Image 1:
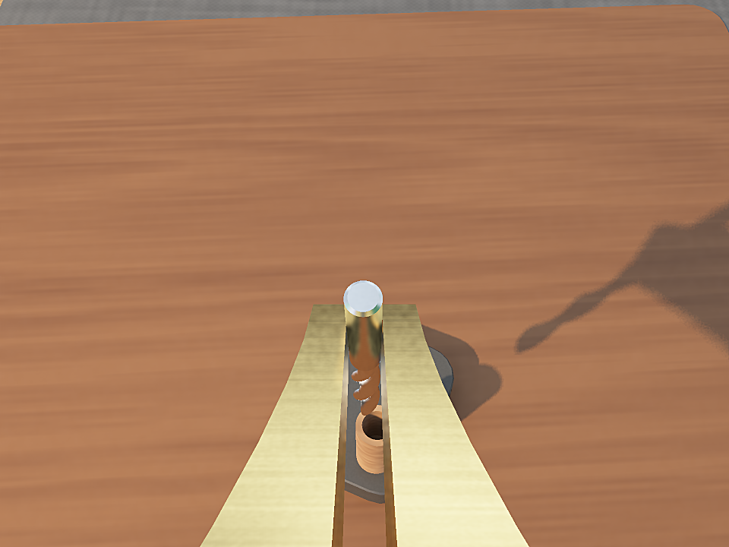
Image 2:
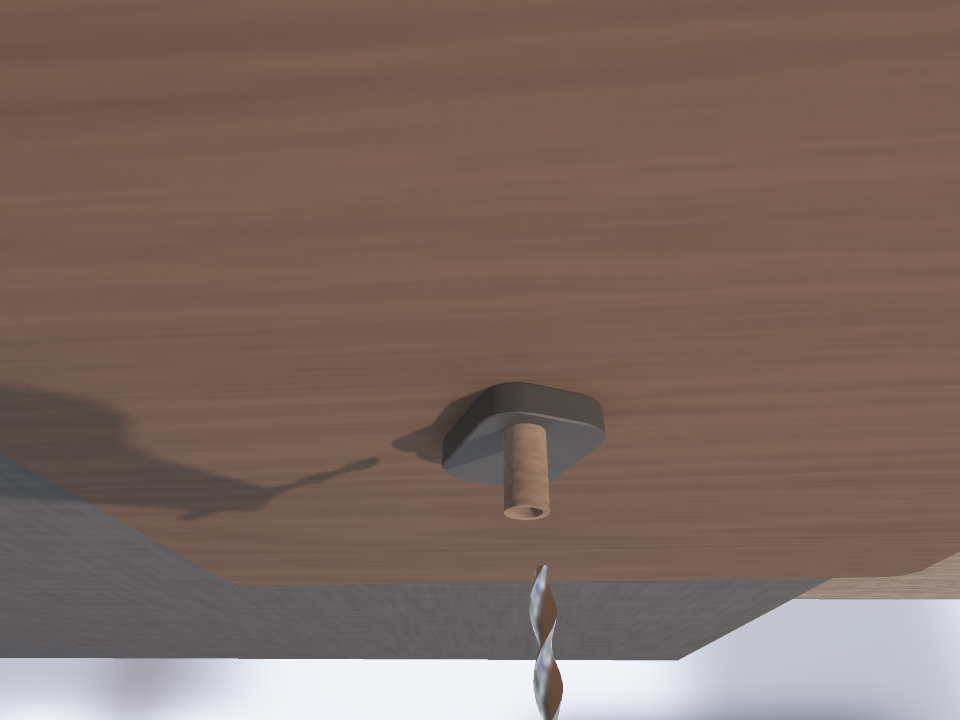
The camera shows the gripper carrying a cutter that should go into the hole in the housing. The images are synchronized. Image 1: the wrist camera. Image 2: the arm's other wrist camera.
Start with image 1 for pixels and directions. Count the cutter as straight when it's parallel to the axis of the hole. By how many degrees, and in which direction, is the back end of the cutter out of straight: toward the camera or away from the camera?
10°, toward the camera
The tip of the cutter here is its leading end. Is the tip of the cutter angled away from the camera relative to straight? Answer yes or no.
yes
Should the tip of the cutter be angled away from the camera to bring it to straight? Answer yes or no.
no
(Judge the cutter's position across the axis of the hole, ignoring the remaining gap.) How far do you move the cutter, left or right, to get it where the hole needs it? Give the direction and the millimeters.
3.0 mm right
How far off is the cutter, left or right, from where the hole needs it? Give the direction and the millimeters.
3.0 mm left
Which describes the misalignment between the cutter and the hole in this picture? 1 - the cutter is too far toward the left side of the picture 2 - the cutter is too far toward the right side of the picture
1
